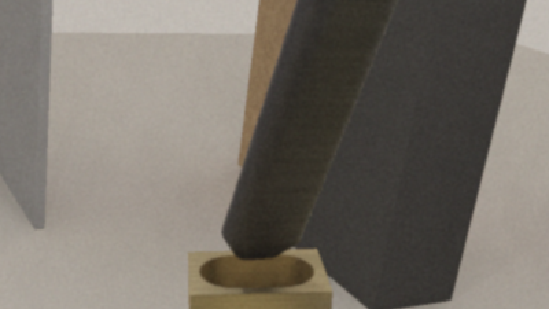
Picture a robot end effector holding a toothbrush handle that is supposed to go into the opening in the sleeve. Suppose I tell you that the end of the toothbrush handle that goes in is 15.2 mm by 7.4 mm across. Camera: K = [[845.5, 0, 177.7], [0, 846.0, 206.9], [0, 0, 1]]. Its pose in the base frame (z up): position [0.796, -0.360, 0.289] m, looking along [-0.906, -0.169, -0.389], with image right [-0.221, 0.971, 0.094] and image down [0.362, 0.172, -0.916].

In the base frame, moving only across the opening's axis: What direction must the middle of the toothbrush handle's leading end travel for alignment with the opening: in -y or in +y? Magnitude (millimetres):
0 mm

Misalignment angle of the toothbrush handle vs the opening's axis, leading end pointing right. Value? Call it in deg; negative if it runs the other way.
-15

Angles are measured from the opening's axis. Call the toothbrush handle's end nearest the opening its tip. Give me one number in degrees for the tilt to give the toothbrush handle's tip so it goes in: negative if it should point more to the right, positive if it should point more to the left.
-15°

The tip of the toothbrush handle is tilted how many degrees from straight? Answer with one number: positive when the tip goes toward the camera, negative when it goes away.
-14°

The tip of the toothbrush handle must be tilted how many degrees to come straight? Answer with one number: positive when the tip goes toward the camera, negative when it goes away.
+14°

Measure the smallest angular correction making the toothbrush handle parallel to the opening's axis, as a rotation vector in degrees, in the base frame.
[17, -11, -2]

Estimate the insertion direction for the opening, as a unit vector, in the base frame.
[-0.03, 0.11, -0.99]

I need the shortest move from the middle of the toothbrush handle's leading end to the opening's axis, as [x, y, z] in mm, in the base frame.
[0.1, 0.4, 0.0]

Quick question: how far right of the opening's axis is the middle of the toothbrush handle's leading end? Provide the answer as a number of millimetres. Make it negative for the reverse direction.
0

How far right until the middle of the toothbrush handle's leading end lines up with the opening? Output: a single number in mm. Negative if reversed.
0

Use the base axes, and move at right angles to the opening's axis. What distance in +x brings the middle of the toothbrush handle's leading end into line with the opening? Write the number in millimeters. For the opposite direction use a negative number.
0

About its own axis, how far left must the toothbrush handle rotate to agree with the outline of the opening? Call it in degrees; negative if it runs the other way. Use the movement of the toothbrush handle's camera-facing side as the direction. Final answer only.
20

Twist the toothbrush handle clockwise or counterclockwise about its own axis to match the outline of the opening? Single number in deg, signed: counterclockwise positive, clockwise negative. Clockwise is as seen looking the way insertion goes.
-20
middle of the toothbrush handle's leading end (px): (255, 251)
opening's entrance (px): (256, 270)
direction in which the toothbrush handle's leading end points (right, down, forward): [-0.22, 0.77, 0.60]
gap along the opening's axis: 4 mm
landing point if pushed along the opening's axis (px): (254, 270)
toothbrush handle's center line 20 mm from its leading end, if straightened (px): (257, 146)
